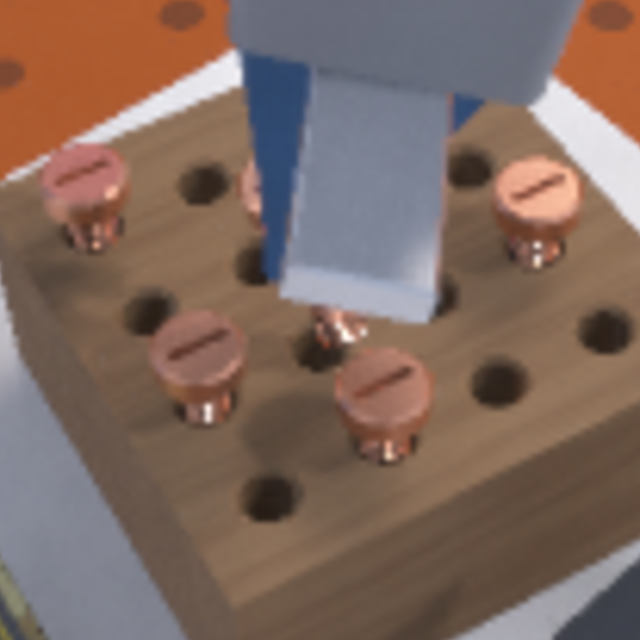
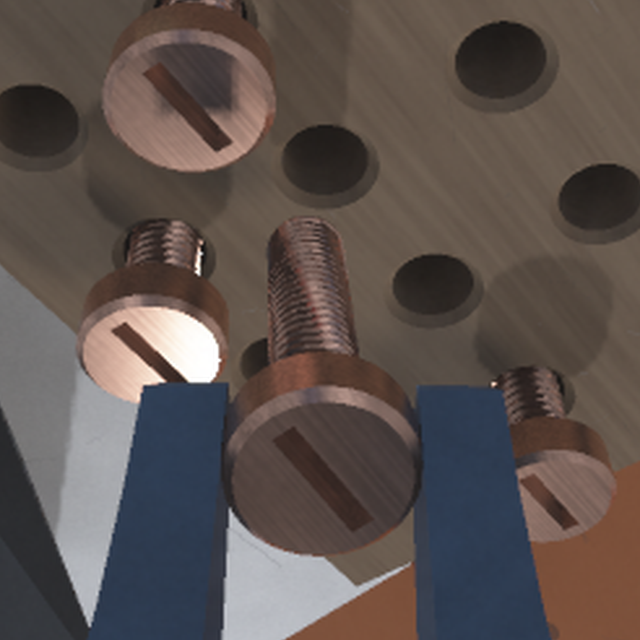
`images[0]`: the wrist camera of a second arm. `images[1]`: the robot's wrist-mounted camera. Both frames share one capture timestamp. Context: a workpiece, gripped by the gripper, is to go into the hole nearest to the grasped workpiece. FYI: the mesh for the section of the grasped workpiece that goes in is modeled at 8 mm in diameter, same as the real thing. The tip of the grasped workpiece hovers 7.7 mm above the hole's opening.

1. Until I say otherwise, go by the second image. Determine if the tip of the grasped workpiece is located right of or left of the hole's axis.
Left
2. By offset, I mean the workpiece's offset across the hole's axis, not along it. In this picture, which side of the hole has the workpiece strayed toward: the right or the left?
It has strayed toward the left.
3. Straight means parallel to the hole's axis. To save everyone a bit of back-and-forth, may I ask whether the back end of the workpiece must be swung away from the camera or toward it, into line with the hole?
Away
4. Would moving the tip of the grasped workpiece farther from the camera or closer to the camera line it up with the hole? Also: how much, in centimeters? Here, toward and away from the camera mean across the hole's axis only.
0.45 cm closer
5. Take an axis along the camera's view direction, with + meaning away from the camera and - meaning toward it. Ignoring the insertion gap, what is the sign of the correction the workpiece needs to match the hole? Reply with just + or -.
-
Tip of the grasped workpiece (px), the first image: (343, 329)
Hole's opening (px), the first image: (318, 346)
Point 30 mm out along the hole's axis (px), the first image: (313, 229)
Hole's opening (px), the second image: (325, 166)
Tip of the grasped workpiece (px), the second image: (305, 248)
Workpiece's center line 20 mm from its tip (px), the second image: (313, 356)
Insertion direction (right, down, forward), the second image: [-0.02, -0.53, 0.85]
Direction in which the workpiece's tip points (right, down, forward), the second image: [-0.05, -0.33, 0.94]
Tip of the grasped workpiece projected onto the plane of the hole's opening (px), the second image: (304, 201)
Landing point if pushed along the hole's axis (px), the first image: (344, 357)
